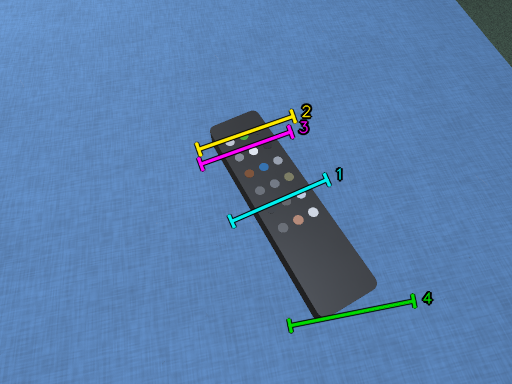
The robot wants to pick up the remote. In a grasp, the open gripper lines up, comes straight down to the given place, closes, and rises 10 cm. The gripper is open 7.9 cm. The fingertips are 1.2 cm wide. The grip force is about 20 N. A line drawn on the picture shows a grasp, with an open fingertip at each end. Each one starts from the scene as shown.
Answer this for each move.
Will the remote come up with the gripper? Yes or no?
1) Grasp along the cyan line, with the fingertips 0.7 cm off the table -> Yes
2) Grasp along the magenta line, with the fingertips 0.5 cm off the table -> Yes
